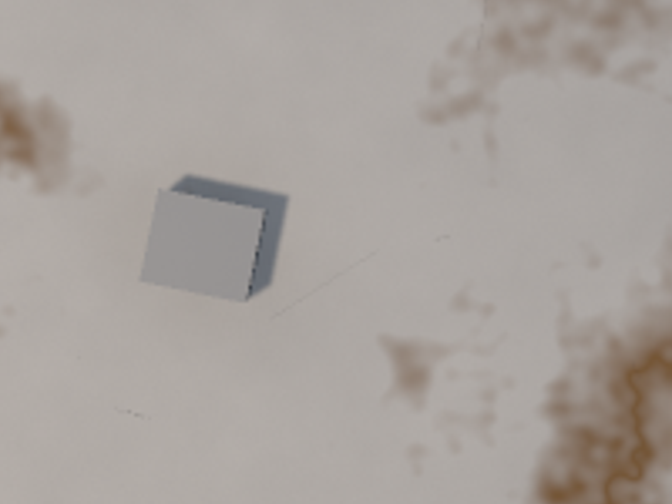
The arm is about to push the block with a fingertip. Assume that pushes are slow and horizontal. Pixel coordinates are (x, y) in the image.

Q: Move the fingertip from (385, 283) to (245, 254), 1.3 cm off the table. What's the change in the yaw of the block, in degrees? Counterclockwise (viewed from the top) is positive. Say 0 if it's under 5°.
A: 0
